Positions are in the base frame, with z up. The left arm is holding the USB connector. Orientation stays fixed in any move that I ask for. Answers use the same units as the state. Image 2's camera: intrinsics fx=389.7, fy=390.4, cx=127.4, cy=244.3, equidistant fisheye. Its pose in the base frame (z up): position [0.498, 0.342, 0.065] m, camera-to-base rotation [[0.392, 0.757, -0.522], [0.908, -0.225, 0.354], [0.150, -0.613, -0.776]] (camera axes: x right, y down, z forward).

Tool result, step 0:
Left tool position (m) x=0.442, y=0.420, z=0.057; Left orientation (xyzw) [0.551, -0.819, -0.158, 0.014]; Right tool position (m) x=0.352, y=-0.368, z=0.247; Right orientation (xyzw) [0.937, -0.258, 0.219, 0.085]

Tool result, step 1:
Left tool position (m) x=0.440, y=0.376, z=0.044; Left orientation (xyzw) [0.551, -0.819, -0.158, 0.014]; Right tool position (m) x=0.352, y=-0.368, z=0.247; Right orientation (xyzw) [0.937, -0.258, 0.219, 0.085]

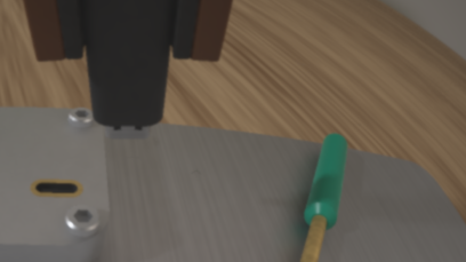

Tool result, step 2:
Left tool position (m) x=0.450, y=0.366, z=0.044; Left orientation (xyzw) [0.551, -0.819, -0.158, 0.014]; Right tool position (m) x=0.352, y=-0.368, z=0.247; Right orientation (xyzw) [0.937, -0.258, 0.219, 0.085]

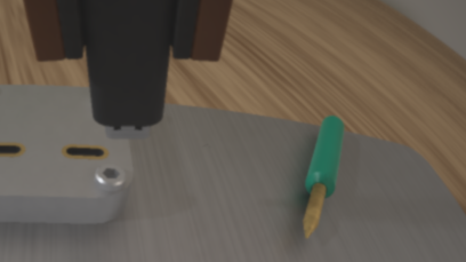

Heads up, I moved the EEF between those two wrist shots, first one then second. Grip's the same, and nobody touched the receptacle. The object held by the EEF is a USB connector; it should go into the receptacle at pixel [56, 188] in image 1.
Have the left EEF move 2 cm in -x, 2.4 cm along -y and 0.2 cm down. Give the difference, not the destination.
x=-0.020, y=-0.024, z=-0.002
